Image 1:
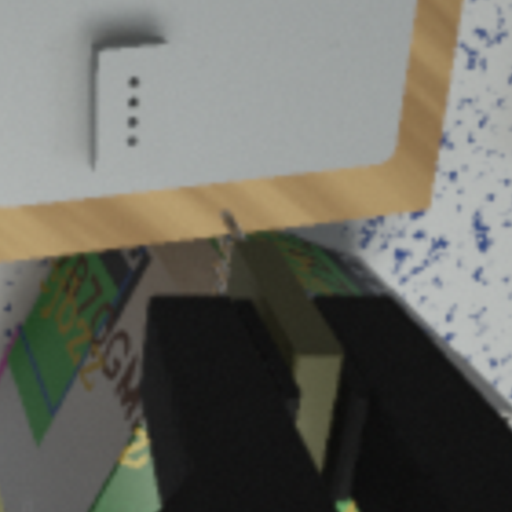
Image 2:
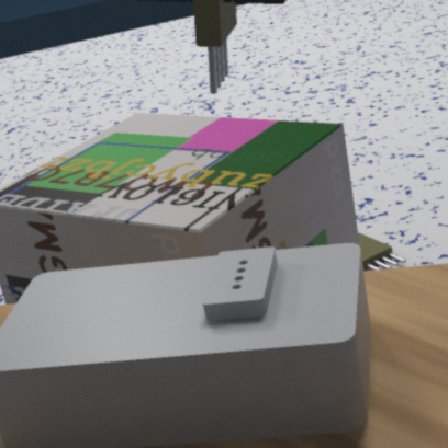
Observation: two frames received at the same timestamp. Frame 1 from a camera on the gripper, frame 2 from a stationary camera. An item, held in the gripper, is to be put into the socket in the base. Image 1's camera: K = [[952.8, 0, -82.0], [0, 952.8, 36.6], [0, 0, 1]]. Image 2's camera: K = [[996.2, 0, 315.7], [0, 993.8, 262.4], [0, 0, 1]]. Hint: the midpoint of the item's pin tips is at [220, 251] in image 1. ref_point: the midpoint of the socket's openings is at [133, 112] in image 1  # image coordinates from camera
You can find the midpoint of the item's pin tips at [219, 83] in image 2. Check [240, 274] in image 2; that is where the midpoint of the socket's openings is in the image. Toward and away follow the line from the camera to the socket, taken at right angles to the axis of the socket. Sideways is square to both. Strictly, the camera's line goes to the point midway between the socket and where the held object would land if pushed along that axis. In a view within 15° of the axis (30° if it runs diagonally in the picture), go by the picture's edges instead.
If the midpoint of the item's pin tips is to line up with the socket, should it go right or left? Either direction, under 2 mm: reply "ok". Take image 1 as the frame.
right

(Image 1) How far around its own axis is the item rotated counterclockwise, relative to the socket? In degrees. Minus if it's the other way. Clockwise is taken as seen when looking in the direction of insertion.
-3

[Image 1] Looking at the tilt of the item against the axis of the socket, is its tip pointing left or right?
right

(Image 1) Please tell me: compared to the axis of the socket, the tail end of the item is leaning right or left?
left
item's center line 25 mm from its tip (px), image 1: [296, 393]
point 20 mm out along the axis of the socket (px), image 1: [182, 170]
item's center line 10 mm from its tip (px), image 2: [217, 30]
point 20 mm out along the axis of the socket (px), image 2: [222, 183]
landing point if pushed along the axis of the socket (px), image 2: [255, 271]
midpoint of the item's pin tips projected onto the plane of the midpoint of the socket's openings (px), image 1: [114, 117]
